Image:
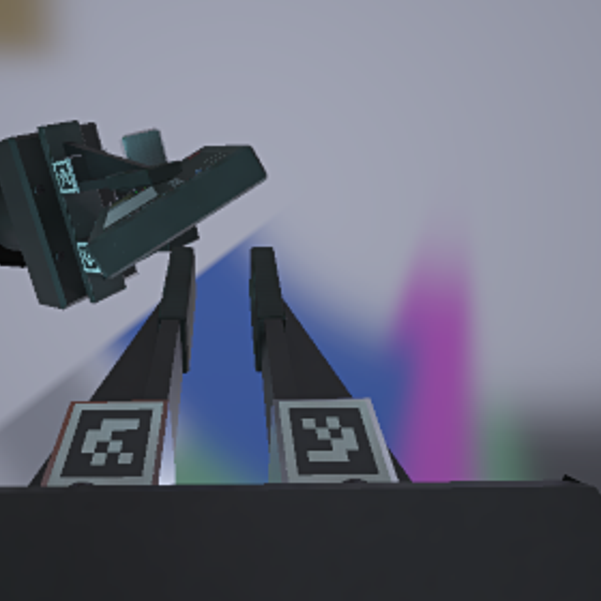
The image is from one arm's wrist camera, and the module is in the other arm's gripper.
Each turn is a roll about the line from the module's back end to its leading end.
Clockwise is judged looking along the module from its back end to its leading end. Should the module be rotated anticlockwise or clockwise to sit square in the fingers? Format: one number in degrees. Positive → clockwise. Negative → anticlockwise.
-18
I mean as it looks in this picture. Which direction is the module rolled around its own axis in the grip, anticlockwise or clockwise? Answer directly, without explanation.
anticlockwise
